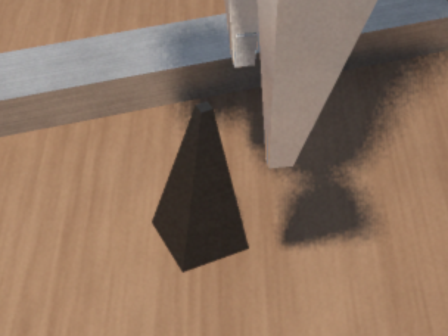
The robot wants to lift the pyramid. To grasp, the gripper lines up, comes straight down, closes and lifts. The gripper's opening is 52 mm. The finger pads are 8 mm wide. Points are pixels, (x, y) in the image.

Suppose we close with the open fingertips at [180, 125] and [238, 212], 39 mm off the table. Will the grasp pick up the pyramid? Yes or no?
Yes
